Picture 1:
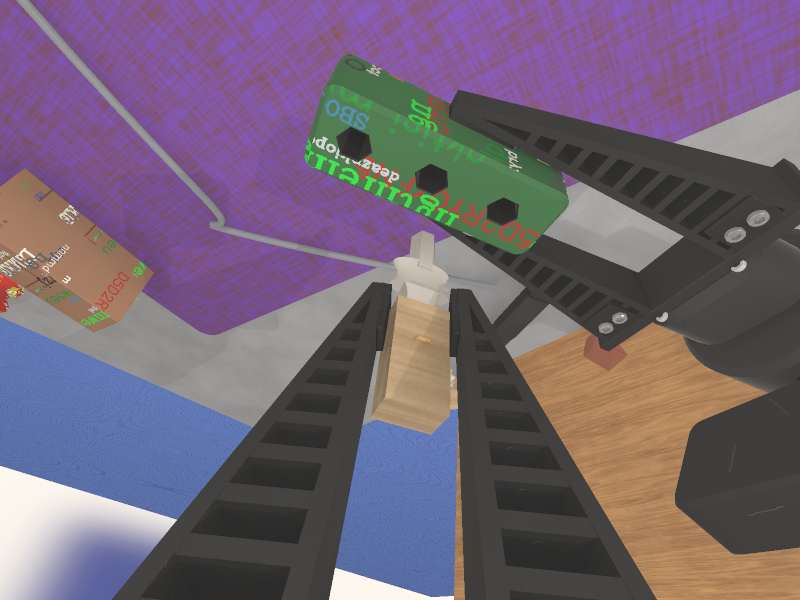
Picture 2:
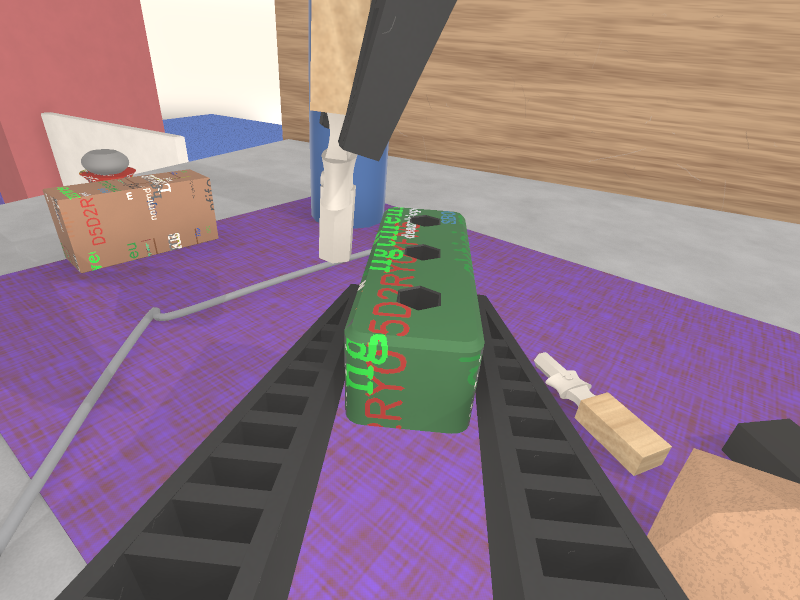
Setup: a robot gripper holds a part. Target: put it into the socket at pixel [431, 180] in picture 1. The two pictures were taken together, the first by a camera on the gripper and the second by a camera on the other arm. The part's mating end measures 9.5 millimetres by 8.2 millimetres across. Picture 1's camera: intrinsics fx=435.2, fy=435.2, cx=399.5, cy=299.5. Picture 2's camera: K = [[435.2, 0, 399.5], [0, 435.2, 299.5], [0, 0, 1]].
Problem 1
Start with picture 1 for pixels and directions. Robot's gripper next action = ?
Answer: Tilt the part's tail end 3 deg further from the camera, pivoting on its tip. Turn it 3 deg clockwise, as seen from its tail end. Move the part 25.3 mm nearer to the camera. Then push it straight in.
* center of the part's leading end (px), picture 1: [423, 240]
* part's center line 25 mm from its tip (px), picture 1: [419, 287]
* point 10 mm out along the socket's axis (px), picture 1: [429, 198]
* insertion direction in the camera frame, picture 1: [0.11, -0.74, 0.66]
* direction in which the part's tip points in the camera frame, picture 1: [0.09, -0.70, 0.70]
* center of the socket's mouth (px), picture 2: [422, 252]
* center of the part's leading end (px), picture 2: [335, 256]
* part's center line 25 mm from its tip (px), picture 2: [339, 163]
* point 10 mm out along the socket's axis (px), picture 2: [425, 218]
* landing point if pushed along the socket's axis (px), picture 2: [335, 257]
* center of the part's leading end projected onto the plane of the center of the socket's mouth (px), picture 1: [423, 239]
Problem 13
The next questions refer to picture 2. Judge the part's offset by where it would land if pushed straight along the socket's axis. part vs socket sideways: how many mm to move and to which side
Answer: 24.6 mm, right
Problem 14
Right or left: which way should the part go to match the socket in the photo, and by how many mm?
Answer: Right, 24.6 mm
